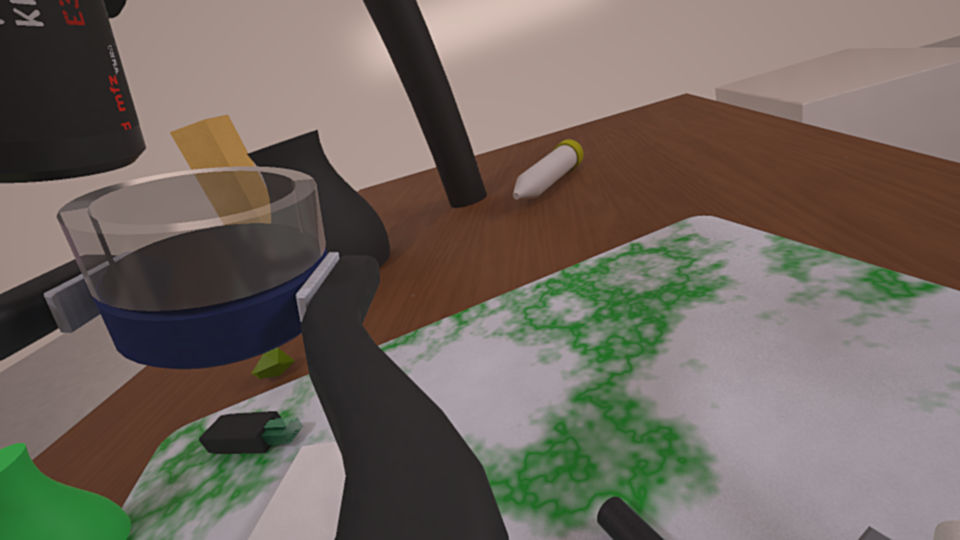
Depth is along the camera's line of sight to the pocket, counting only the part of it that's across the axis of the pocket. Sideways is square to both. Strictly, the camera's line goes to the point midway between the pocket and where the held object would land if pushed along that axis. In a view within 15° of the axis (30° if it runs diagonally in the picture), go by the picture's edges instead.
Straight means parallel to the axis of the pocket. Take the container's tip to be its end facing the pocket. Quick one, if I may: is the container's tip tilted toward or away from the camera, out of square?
Away
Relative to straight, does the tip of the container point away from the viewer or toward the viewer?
away
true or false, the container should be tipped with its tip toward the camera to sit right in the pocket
true
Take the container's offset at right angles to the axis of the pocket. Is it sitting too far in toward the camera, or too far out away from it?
Too far out away from it
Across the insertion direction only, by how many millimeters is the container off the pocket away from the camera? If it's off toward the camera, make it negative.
+20.7 mm
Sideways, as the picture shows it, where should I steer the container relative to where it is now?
Further right
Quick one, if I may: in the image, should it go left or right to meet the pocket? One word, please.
right
